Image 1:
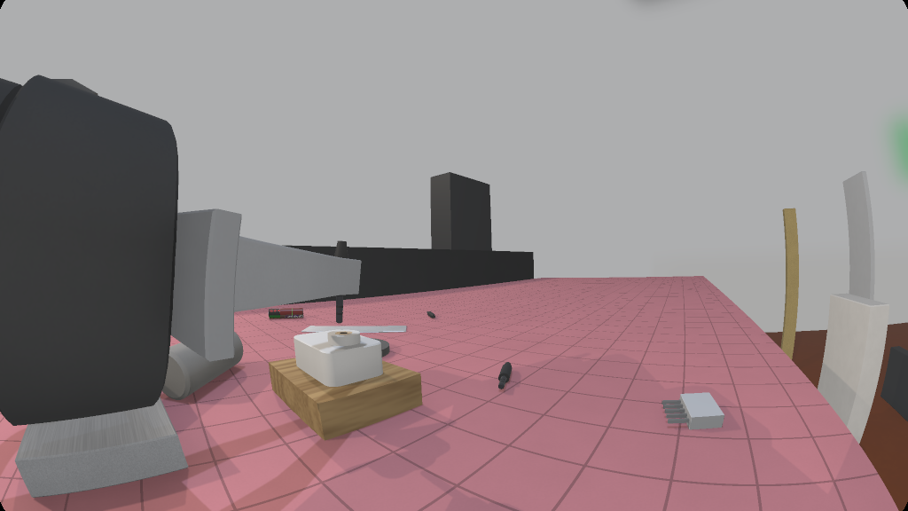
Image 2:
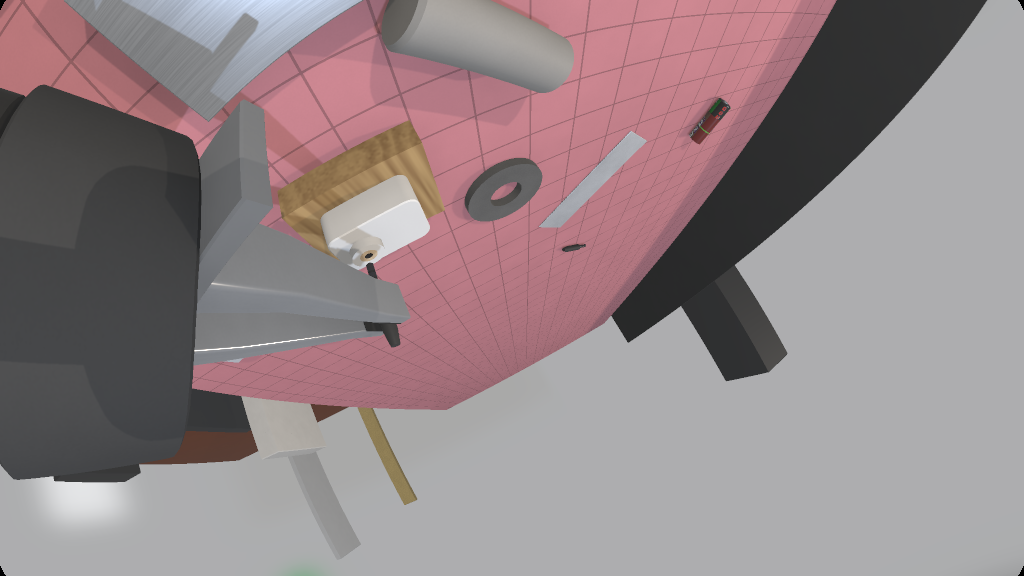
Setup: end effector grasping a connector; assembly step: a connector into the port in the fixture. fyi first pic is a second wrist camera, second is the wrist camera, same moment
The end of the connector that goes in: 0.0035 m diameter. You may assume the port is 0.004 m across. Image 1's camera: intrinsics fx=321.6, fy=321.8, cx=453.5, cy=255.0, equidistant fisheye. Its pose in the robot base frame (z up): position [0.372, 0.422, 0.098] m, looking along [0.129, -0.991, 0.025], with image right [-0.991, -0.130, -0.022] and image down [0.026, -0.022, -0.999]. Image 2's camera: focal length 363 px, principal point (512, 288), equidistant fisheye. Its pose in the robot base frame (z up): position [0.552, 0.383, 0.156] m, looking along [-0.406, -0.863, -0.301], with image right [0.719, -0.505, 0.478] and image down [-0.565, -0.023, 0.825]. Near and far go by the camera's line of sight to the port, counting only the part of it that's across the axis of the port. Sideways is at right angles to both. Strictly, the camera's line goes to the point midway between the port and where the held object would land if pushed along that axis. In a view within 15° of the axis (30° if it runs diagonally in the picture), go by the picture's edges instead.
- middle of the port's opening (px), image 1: (343, 332)
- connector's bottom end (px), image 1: (339, 322)
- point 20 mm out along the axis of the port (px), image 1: (341, 293)
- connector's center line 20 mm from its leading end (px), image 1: (340, 282)
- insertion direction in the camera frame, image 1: [0.02, 1.00, -0.02]
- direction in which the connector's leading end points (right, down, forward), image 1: [-0.06, 1.00, 0.00]
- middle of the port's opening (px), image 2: (368, 255)
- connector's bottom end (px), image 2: (369, 264)
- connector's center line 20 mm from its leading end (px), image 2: (381, 303)
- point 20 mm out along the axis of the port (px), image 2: (382, 291)
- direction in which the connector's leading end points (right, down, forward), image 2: [-0.41, -0.87, 0.28]
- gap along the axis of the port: 5.6 mm
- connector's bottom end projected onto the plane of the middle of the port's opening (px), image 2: (365, 254)
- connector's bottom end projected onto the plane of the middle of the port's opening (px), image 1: (340, 333)

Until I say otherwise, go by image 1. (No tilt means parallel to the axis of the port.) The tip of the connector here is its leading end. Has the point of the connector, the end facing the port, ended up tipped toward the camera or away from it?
Away from it

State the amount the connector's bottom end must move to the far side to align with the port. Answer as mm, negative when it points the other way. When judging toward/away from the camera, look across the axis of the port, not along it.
1.8

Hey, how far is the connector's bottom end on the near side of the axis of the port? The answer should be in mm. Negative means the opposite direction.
1.8

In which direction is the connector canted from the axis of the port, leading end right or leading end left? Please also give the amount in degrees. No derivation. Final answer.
4° left

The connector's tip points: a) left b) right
a

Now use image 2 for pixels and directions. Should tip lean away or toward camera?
away

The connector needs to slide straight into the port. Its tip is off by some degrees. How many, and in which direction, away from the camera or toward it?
3 degrees, toward the camera.
